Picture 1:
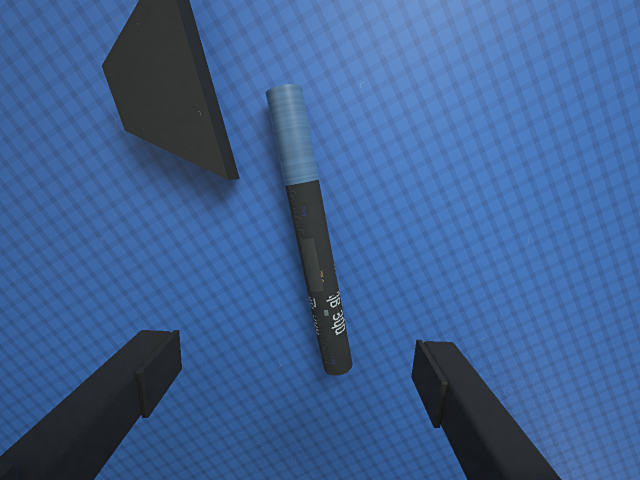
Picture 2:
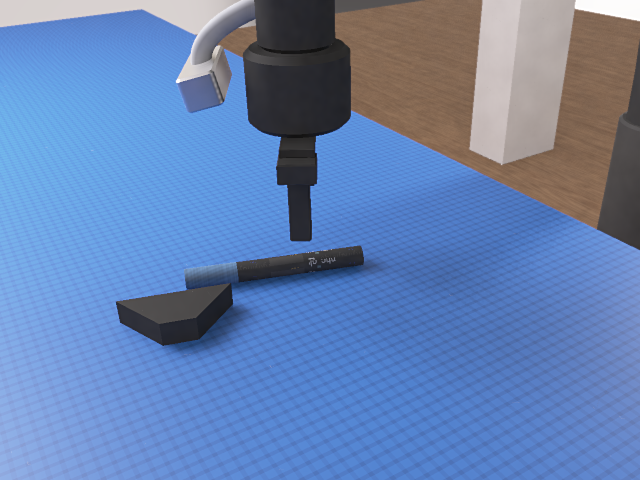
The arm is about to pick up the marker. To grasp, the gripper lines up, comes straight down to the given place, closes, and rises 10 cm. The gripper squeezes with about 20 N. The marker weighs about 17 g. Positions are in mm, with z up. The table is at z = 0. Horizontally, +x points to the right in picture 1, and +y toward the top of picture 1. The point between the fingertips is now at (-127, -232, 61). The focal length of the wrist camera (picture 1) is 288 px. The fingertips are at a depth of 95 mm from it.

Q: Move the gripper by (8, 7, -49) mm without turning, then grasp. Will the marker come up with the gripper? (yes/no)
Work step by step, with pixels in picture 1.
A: Open fingertips: (241, 277) and (398, 283)
Their height above the table: 13 mm
Way in: clear.
The fingers overlap it by 4 mm from their tips.
They meet a corner or a slope.
That's too steep for friction to hold.
Answer: no

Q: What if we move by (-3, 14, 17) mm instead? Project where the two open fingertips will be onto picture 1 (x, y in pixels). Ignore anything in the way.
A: (134, 340) and (426, 351)

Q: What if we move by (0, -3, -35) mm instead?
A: (218, 309) and (388, 316)
